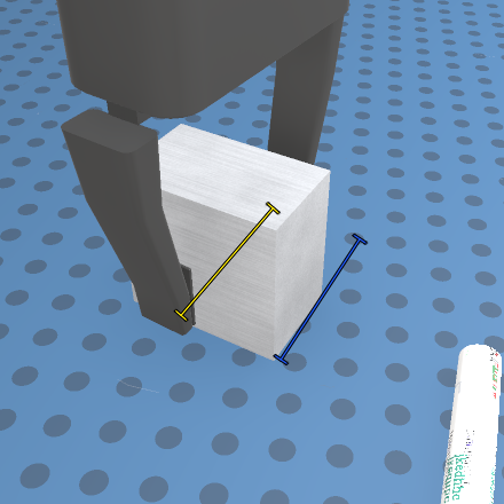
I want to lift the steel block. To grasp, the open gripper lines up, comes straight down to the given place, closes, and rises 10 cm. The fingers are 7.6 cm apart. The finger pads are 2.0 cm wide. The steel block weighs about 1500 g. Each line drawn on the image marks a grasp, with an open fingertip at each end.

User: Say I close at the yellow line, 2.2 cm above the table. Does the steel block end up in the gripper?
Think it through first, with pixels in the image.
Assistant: Open fingertips: (181, 315) and (273, 208)
Way in: clear.
The fingers overlap it by 4.3 cm from their tips.
Width at the pads: 4.2 cm
Once gripped, the pads press on it head-on.
Weight: about 1500 g
Center of mass: (226, 239), 0.1 cm horizontally from the middle of where it's gripped
The pads can hold that.
Answer: Yes.
